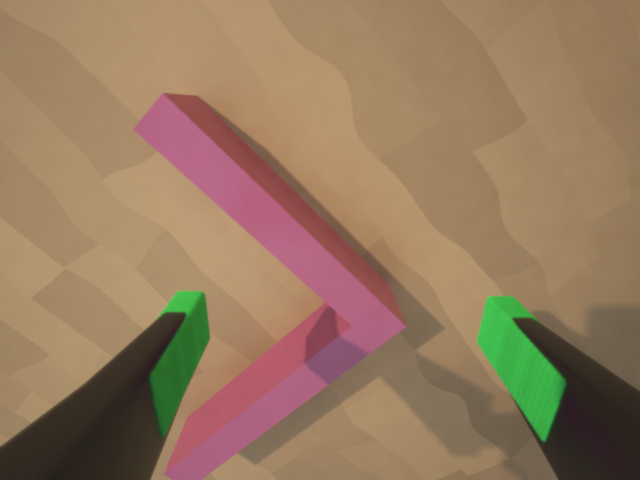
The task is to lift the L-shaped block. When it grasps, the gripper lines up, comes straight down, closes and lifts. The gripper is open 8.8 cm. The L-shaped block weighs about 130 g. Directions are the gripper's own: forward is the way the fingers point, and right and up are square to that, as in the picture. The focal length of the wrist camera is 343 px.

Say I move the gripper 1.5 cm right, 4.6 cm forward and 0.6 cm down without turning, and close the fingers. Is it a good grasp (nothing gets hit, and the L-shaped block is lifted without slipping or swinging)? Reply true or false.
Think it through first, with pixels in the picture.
Open fingertips: (273, 269) and (466, 272)
Their height above the table: 1.6 cm
Way in: clear.
The fingers overlap it by 1.9 cm from their tips.
Width at the pads: 3.8 cm
Once gripped, the pads press on it head-on.
Weight: about 130 g
Center of mass: (276, 316), 3.9 cm horizontally from the middle of where it's gripped
The pads can hold that.
Answer: true

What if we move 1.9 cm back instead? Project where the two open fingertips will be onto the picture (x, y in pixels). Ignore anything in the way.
(187, 356) and (511, 361)

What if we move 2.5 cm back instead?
(178, 372) and (523, 377)

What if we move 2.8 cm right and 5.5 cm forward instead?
(303, 250) and (489, 253)

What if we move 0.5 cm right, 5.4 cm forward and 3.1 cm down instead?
(256, 307) and (431, 310)
